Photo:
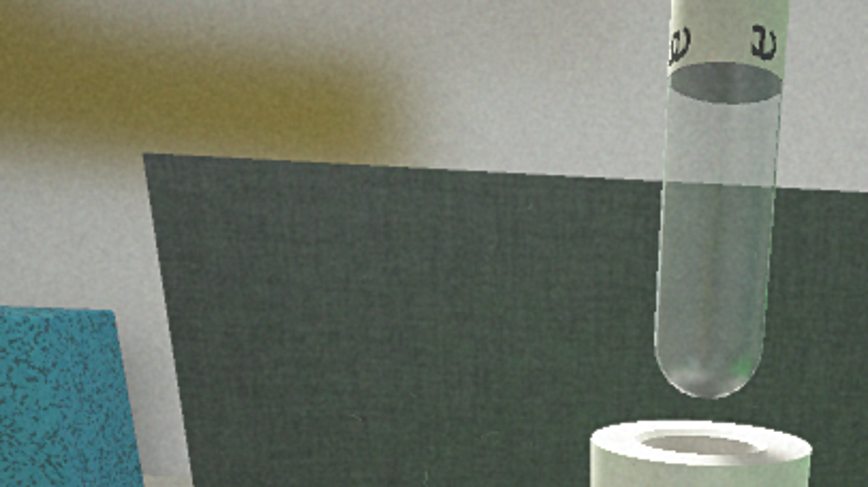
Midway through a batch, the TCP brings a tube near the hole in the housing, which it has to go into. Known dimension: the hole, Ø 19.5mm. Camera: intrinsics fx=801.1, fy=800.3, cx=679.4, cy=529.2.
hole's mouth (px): [701, 440]
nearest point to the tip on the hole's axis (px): [703, 395]
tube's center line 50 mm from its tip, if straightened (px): [725, 32]
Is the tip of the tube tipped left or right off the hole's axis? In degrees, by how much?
0 degrees
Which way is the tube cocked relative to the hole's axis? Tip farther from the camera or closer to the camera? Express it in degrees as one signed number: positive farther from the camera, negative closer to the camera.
-7
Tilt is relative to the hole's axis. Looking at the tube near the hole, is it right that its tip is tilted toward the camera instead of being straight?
Yes
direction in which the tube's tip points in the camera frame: [-0.06, 0.98, 0.18]
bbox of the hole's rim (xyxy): [640, 429, 761, 453]
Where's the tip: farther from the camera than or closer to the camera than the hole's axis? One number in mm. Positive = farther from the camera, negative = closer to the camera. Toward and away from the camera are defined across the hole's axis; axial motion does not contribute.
-2
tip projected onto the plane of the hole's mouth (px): [702, 442]
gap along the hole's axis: 7 mm
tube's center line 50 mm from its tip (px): [727, 48]
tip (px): [705, 397]
